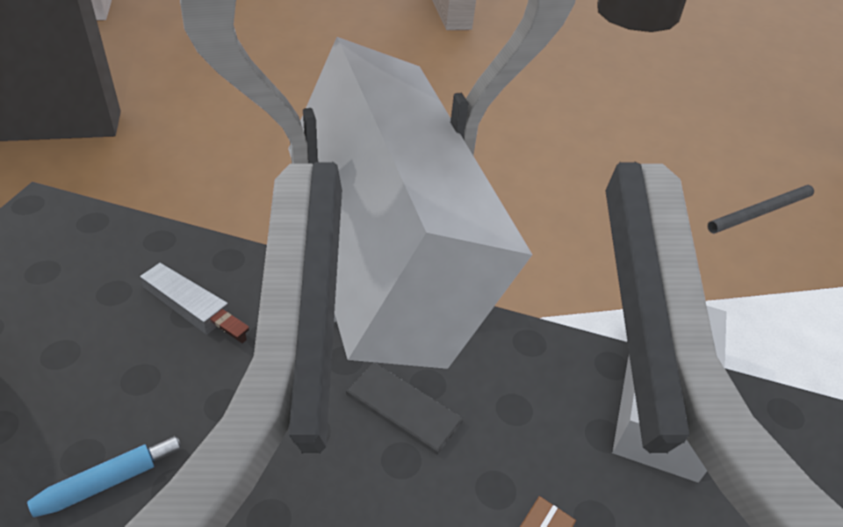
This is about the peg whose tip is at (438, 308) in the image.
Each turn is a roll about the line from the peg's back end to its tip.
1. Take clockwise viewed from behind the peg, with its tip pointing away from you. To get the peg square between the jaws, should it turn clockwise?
yes

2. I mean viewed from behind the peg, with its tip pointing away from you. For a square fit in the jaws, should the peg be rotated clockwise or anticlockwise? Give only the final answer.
clockwise

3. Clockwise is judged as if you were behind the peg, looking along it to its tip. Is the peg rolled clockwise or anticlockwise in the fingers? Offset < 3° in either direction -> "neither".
anticlockwise
